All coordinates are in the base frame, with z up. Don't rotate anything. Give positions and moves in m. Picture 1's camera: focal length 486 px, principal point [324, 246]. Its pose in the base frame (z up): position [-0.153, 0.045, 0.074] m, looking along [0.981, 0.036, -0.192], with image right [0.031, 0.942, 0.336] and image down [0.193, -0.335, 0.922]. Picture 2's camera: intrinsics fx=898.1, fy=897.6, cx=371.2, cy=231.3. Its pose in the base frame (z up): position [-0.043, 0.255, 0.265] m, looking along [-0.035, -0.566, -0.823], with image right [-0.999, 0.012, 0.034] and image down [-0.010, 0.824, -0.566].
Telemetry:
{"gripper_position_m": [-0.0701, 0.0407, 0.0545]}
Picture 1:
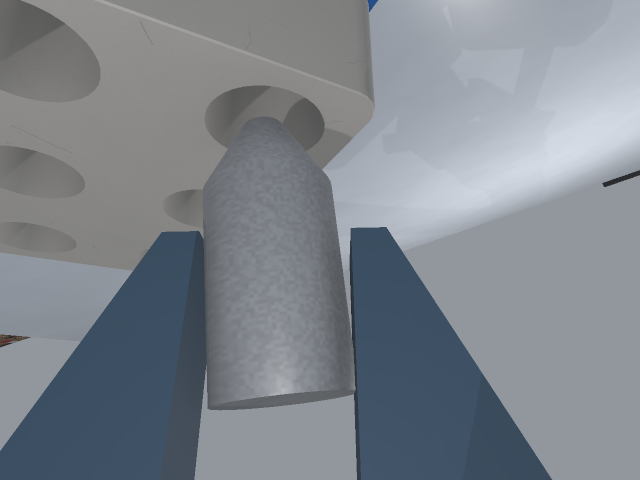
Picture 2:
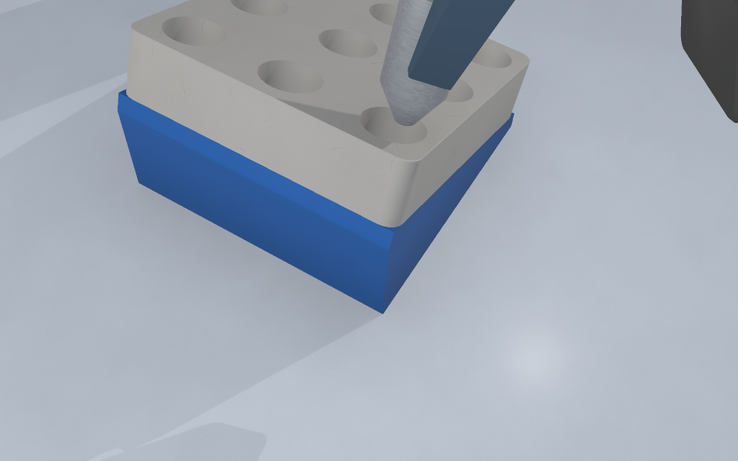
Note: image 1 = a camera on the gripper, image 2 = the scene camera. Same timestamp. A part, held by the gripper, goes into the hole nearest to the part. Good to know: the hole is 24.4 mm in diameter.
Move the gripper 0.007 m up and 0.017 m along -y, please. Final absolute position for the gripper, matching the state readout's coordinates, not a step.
[-0.0701, 0.0237, 0.0615]
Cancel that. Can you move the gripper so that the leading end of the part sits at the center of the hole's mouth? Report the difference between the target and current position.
[0.0038, 0.0006, -0.0023]
